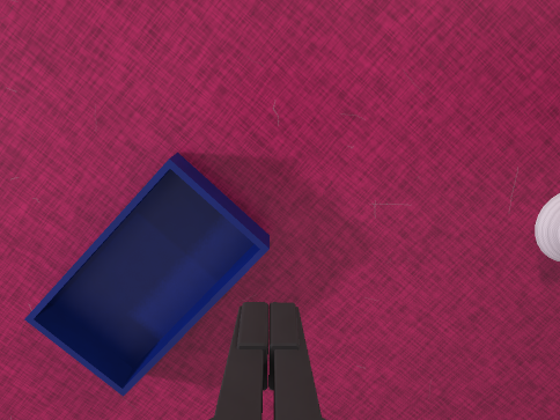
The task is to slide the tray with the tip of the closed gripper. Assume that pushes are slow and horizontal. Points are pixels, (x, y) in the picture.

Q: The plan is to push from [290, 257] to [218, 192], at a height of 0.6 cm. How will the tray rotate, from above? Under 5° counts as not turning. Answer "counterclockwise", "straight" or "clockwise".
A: counterclockwise
